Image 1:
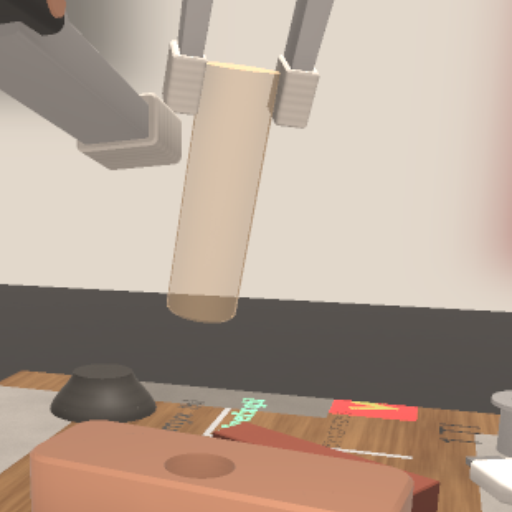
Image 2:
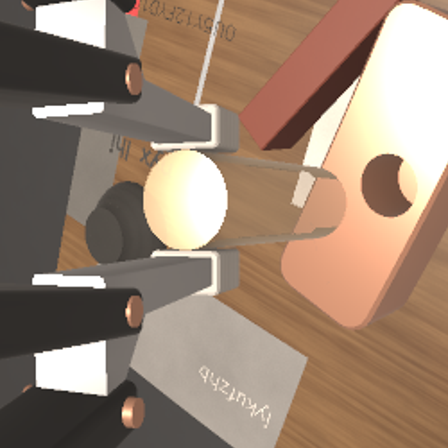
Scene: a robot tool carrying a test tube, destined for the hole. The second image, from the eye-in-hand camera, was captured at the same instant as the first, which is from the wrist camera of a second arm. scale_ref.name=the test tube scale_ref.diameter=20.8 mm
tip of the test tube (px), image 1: (200, 311)
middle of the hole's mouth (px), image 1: (199, 465)
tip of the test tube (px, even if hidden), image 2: (314, 202)
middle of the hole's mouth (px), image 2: (388, 185)
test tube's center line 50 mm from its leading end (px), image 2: (229, 200)
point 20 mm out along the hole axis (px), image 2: (361, 190)
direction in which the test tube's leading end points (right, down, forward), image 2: [0.54, -0.01, 0.84]
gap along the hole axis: 49.3 mm
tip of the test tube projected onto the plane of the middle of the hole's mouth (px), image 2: (390, 187)
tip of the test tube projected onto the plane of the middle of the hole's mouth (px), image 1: (197, 466)
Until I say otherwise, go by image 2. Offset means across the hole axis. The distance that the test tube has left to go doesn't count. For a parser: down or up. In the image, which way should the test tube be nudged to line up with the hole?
up
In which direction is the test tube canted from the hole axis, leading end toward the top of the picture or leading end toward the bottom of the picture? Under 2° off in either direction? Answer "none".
down
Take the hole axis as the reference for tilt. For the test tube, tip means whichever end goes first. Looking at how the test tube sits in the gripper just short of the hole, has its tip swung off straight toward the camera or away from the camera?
Its tip has swung 11° away from the camera.
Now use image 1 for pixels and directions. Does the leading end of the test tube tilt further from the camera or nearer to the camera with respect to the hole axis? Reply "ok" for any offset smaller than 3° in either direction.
further
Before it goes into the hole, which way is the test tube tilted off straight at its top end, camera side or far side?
Camera side
